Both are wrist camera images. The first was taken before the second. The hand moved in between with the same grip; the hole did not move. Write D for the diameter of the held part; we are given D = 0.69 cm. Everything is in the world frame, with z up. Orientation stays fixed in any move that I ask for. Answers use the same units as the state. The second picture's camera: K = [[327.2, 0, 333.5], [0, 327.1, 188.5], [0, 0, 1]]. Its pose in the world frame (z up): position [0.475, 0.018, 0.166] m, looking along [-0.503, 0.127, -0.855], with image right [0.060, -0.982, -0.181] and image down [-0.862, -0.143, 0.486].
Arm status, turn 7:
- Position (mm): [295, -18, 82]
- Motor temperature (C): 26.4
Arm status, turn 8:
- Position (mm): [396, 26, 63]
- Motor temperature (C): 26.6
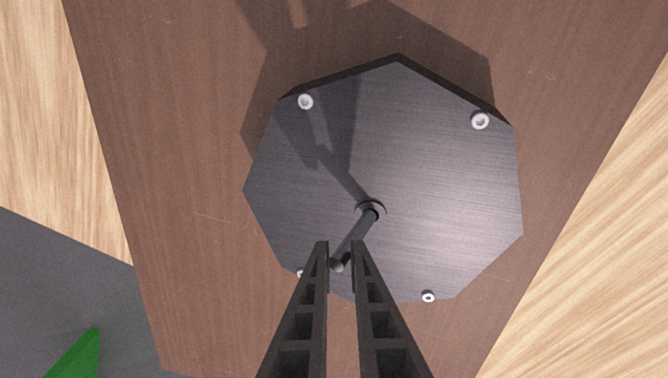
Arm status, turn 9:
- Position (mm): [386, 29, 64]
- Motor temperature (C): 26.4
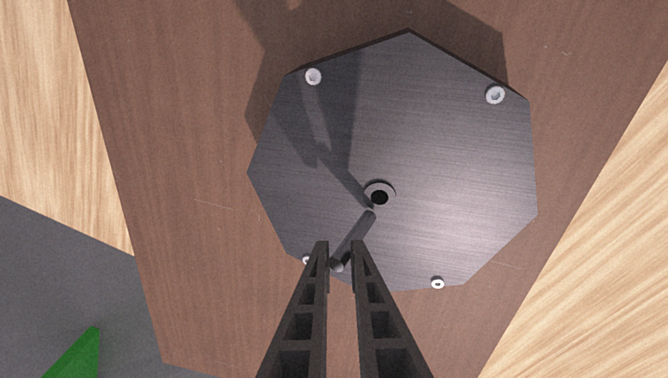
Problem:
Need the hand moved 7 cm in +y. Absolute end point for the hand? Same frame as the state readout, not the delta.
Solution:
[386, 99, 64]
